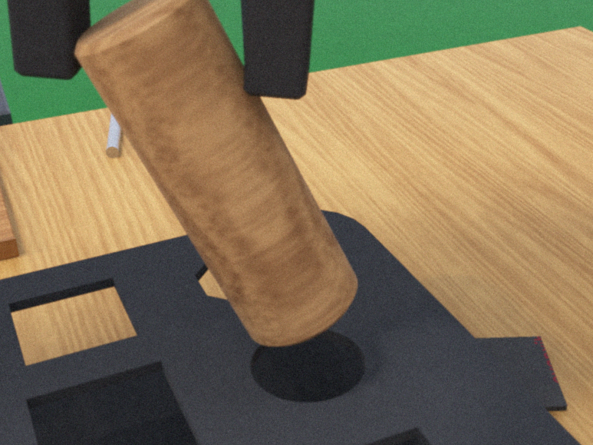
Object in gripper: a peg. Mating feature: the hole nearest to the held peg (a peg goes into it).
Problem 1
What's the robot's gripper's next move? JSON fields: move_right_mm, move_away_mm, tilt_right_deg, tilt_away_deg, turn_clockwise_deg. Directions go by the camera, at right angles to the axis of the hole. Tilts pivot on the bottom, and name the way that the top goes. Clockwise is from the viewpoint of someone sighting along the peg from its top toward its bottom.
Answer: {"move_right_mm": 0.3, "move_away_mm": 3.9, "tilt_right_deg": 24, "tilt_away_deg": -2, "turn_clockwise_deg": 0}
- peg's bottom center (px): [305, 309]
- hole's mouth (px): [307, 363]
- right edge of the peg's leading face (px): [354, 289]
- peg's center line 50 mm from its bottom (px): [199, 125]
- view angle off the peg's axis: 59.3 deg
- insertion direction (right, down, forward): [0.02, 0.86, 0.51]
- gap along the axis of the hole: 19.0 mm
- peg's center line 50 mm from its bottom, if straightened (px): [299, 105]
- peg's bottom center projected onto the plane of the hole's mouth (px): [306, 373]
